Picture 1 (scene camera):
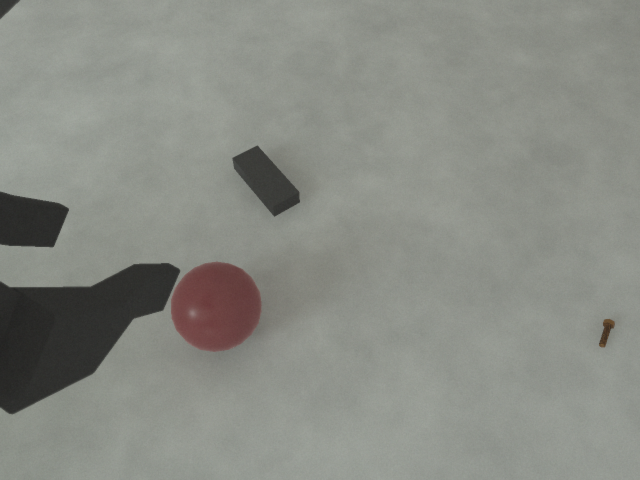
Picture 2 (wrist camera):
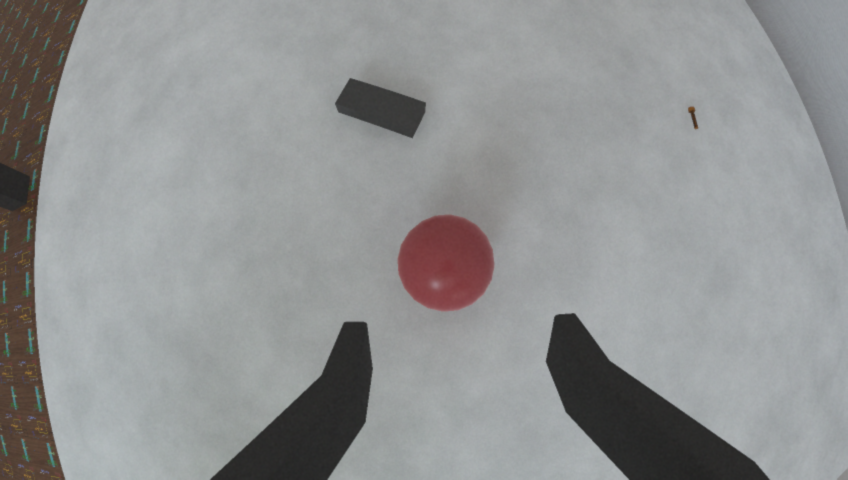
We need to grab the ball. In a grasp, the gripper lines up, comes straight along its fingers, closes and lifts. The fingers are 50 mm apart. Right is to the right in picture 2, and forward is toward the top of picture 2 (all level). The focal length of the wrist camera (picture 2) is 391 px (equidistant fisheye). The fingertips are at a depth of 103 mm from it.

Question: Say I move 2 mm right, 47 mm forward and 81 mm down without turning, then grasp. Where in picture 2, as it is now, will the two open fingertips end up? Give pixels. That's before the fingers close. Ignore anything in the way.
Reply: (398, 238) and (499, 236)

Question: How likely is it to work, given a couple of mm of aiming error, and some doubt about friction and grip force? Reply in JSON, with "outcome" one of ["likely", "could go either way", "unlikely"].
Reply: {"outcome": "unlikely"}
